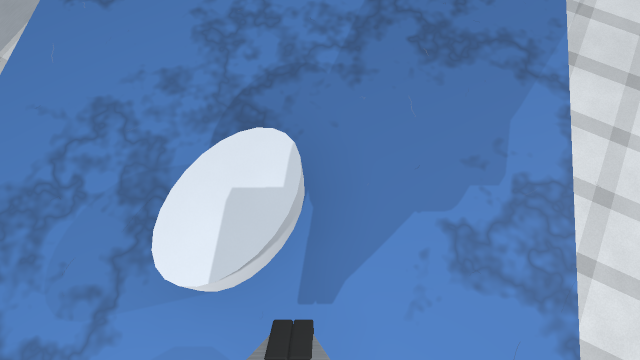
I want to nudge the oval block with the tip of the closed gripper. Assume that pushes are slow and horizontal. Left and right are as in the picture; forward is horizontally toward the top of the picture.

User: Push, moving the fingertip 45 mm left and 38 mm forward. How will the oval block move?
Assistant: It slides, and turns clockwise by about 30° (seen from above).

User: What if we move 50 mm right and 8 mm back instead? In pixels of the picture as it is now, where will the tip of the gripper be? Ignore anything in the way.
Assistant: [413, 359]
